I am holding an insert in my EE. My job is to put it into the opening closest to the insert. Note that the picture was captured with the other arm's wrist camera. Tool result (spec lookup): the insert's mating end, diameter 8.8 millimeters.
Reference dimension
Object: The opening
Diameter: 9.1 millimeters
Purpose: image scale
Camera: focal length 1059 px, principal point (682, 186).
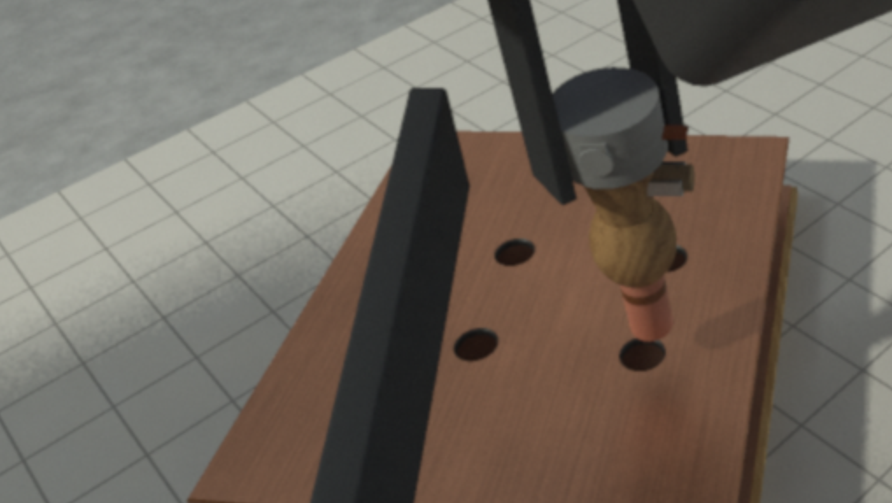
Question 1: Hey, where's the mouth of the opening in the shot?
(642, 353)

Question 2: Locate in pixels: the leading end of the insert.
(652, 325)

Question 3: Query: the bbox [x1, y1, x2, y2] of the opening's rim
[621, 337, 663, 370]

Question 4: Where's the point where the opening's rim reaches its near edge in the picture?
(644, 369)

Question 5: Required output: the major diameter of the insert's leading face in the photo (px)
41 px

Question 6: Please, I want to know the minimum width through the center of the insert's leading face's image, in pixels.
31 px

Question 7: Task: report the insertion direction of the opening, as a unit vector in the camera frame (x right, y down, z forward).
[0.10, 0.78, 0.62]

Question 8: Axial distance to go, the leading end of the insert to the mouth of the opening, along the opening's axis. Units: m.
0.010 m

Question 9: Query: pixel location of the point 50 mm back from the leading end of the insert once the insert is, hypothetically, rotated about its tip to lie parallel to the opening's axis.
(619, 123)

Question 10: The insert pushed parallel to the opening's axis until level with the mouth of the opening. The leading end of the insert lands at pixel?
(657, 360)

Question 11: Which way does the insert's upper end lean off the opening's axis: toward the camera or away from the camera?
toward

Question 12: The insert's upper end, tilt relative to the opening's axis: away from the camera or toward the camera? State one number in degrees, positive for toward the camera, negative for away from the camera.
+3

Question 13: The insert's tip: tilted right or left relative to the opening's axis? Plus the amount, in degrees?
right, 2°

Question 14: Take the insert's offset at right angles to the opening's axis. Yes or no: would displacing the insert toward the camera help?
No
